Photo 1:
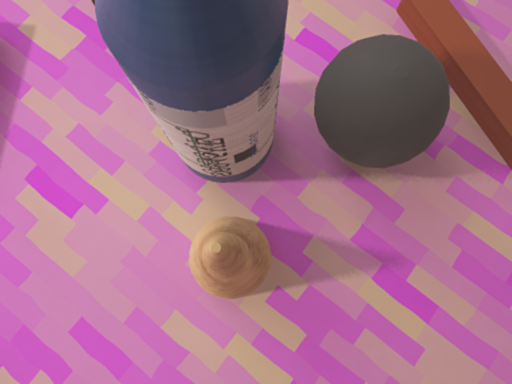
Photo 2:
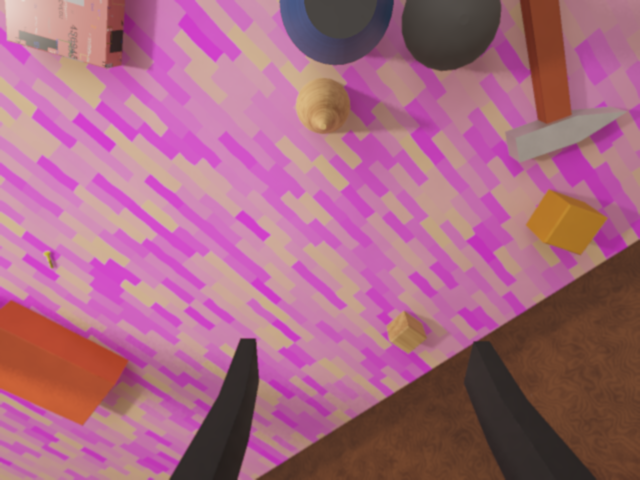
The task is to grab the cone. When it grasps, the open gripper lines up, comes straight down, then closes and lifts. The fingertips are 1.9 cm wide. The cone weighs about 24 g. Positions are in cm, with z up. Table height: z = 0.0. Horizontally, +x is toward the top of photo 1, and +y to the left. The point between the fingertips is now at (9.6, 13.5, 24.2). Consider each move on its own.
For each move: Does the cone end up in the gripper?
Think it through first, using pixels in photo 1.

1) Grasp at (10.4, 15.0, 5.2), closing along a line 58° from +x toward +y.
Open fingertips: (155, 283) and (308, 383)
Their height above the table: 5.2 cm
Way in: clear.
Between the pads: nothing. They close 0.8 cm to the side of it.
Answer: No

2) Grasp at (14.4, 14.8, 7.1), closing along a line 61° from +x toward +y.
Open fingertips: (151, 179) and (320, 271)
Their height above the table: 7.1 cm
Way in: clear.
The fingers overlap it by 0.2 cm from their tips.
They only catch its edge, so the first finger pushes it aside.
Answer: No
